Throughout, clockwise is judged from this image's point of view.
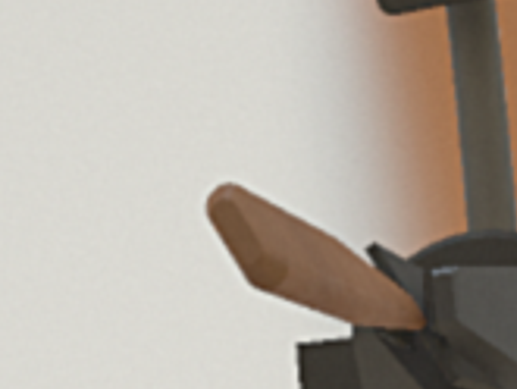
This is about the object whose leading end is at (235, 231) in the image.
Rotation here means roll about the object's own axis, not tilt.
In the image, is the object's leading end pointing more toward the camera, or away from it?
Toward

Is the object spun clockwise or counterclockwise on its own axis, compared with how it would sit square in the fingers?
Counterclockwise
